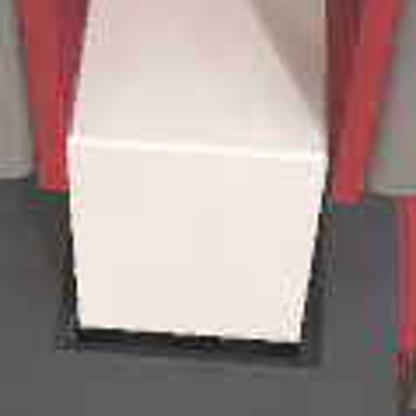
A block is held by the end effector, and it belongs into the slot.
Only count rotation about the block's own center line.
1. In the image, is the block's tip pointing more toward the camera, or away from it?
Away

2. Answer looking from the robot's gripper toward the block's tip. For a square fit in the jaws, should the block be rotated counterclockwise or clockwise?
Counterclockwise
